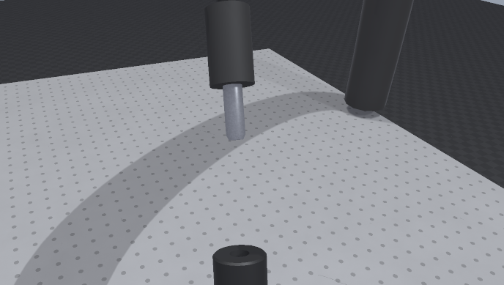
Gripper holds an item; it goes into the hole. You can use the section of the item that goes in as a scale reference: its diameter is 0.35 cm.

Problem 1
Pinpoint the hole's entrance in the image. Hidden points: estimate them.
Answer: (239, 253)

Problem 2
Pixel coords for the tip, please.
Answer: (236, 139)

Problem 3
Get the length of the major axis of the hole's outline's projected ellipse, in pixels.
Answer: 20 px

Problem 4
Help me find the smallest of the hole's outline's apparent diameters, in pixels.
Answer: 7 px

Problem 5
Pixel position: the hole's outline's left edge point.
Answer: (229, 253)

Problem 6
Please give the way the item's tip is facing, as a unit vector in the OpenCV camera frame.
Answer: [0.07, 1.00, 0.07]

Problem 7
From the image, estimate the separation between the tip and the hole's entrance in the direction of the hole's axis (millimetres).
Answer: 23.1 mm

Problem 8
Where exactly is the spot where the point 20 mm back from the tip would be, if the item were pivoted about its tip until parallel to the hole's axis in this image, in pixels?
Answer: (231, 23)

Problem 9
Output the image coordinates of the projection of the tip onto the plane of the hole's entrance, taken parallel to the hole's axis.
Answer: (241, 261)

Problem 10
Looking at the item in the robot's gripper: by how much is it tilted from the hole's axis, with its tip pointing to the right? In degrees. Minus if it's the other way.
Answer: 2

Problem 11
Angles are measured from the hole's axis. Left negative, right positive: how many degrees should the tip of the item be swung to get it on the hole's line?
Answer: -2°

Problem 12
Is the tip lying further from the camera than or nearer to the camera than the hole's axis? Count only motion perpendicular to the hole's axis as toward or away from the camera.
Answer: nearer

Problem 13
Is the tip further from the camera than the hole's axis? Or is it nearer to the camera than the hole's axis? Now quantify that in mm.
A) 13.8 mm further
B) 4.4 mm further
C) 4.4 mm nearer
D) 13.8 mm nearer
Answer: C

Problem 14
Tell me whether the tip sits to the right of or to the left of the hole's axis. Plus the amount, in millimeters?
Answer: right, 0.3 mm

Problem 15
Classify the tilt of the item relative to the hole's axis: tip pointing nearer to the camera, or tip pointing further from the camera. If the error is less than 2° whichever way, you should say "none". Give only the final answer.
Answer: nearer
